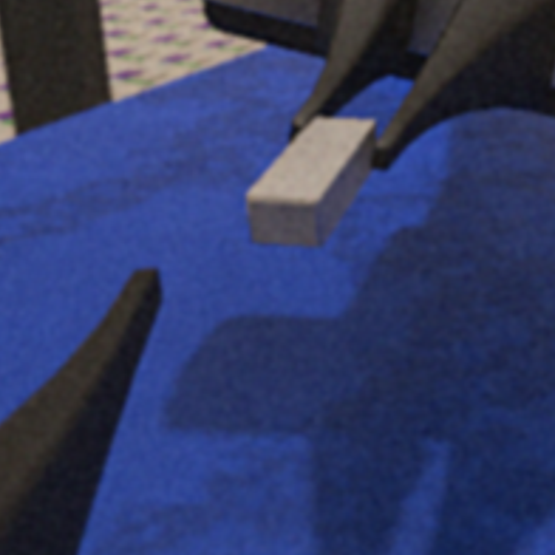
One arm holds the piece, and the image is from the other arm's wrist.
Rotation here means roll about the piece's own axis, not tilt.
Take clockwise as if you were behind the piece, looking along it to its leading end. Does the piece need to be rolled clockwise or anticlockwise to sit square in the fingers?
anticlockwise
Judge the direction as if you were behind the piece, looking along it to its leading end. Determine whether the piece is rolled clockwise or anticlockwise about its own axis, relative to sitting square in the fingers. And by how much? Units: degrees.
12.8° clockwise
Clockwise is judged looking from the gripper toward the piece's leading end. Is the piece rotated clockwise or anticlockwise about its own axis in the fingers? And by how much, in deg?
12.8° clockwise
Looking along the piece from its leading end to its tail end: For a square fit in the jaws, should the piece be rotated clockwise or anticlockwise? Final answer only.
clockwise
